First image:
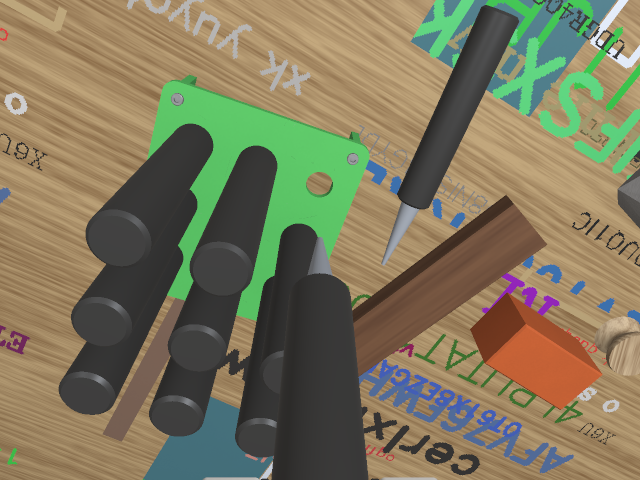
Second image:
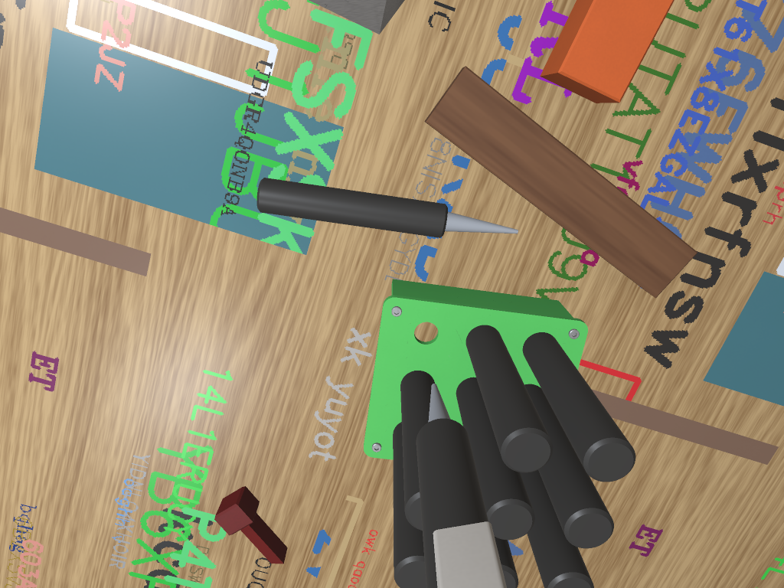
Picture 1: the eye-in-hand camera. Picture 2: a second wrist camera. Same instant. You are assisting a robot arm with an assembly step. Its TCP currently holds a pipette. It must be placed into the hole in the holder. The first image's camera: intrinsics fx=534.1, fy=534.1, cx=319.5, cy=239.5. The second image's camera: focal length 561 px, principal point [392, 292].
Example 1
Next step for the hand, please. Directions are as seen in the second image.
It's lined up and straight, so guide it straight in.
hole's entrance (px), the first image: [319, 184]
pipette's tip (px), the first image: [319, 239]
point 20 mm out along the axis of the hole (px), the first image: [319, 206]
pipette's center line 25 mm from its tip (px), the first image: [319, 285]
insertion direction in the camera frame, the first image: [0.00, -0.44, 0.90]
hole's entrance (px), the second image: [426, 333]
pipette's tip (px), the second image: [434, 385]
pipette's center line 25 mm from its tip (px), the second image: [440, 428]
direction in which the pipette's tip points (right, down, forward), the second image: [0.00, -0.31, 0.95]
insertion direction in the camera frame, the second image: [0.00, -0.31, 0.95]
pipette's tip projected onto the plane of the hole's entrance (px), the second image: [425, 332]
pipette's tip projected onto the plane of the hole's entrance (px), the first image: [320, 184]
